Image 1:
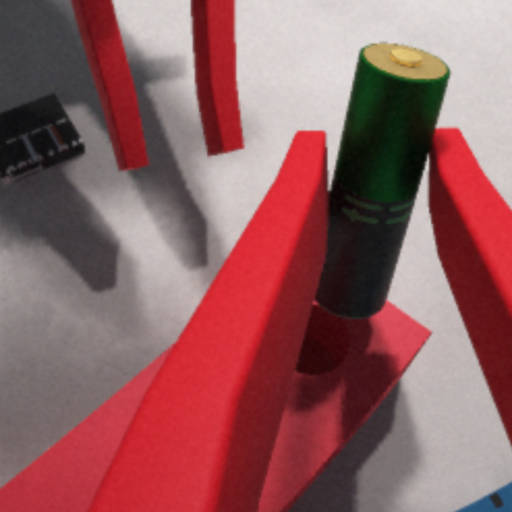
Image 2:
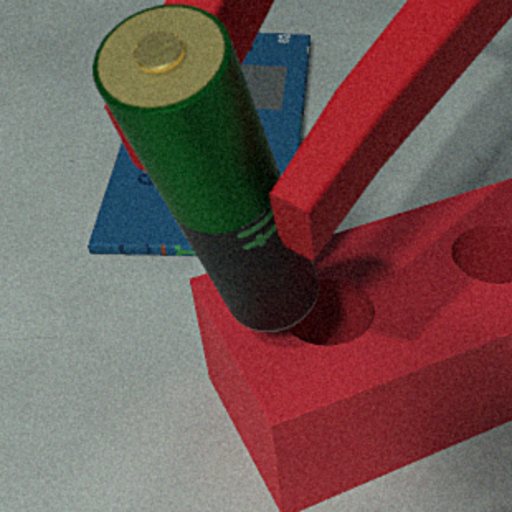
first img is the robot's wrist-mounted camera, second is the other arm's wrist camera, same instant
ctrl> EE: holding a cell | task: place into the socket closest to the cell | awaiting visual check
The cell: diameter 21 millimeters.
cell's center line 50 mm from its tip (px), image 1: [386, 137]
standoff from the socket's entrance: 11 mm
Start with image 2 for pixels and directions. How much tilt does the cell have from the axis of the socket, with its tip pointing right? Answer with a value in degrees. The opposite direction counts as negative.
9.8
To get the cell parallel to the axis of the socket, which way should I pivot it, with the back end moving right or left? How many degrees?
right, 9.8 degrees
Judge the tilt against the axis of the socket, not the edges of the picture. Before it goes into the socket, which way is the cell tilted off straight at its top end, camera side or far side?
Camera side
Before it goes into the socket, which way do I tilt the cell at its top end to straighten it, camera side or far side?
Far side
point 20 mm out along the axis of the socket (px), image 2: [325, 246]
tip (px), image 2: [272, 290]
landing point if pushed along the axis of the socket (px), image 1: [340, 311]
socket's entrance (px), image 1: [310, 338]
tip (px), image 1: [348, 293]
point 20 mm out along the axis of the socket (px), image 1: [321, 307]
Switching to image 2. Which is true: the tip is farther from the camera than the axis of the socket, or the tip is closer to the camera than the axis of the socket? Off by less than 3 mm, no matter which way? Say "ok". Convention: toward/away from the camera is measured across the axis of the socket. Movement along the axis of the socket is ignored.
closer
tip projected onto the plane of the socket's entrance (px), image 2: [276, 326]
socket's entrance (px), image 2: [328, 311]
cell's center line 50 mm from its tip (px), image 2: [203, 144]
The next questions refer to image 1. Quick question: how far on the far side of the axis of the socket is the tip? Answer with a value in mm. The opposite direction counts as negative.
12
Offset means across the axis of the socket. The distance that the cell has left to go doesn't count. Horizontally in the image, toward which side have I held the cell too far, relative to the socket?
The right.
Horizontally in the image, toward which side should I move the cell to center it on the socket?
The left.
